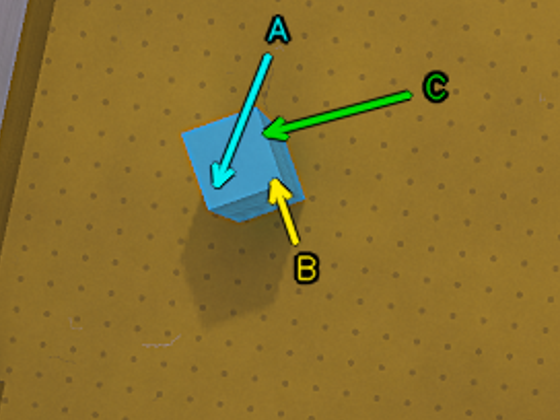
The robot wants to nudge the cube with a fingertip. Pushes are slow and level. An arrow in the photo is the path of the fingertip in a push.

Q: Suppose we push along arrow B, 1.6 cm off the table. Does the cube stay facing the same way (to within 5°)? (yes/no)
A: no

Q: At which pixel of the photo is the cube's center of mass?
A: (247, 168)

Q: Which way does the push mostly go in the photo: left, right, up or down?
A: up
